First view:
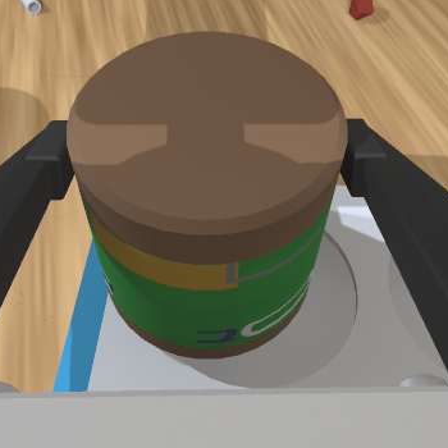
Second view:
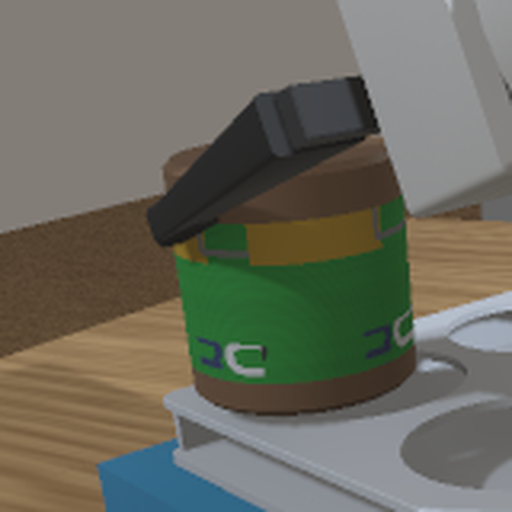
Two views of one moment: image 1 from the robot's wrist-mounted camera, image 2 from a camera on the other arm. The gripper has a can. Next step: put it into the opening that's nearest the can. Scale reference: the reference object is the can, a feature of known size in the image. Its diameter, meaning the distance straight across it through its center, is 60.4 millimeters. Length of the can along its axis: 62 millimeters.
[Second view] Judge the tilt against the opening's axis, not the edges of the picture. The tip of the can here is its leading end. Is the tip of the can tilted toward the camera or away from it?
away

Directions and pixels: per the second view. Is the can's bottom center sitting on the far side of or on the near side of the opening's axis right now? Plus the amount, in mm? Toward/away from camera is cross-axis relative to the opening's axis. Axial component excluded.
near side, 3.6 mm

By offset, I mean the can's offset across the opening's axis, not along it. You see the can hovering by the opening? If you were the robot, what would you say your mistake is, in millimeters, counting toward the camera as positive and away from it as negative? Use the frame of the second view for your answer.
+3.6 mm

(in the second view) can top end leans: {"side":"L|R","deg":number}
{"side":"R","deg":2}

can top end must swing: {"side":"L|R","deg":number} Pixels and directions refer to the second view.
{"side":"L","deg":2}
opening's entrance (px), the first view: (252, 282)
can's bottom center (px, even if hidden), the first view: (208, 260)
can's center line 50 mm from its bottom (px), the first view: (207, 148)
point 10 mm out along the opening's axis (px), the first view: (254, 264)
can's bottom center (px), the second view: (307, 377)
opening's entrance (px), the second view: (358, 382)
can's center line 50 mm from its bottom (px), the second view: (287, 197)
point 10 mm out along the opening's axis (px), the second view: (354, 348)
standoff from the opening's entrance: 4.3 mm
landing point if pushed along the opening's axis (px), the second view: (309, 392)
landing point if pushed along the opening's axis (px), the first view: (208, 268)

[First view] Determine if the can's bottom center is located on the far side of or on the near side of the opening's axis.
far side

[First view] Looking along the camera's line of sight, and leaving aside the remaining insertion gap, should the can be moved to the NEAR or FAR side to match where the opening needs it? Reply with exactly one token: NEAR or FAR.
NEAR
